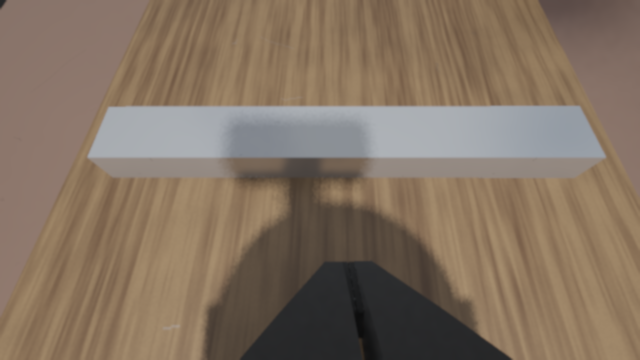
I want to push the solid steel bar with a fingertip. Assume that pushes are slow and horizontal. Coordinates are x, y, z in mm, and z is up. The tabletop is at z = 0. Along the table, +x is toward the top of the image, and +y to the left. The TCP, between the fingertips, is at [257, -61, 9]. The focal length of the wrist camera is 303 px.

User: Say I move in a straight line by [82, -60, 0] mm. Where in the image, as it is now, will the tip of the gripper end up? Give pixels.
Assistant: [461, 104]

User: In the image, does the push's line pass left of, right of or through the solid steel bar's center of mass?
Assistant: Right of it

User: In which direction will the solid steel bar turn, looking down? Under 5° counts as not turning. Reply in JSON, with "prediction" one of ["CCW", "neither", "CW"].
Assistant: {"prediction": "CCW"}

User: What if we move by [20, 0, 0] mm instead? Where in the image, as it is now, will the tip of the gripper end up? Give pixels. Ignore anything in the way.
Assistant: [345, 222]

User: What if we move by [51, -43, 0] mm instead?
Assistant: [438, 156]
